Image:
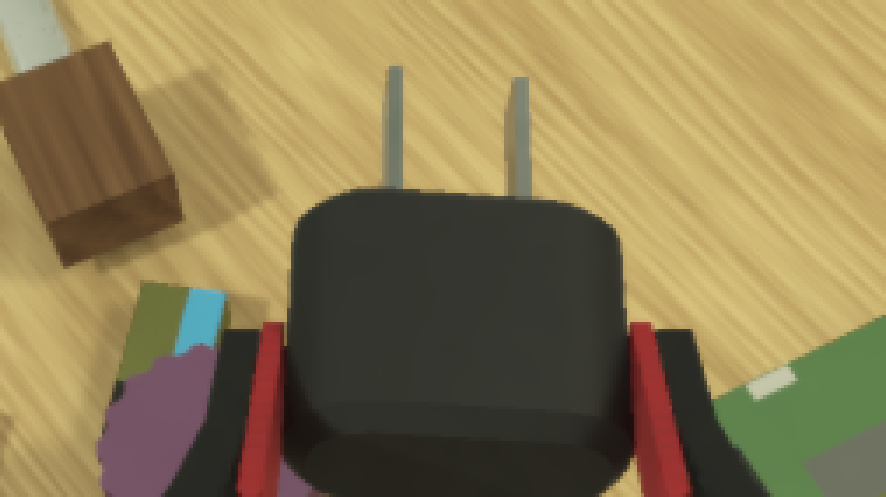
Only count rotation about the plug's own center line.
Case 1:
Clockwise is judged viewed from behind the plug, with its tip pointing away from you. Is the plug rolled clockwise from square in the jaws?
Yes
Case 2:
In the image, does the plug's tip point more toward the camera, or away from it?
Away
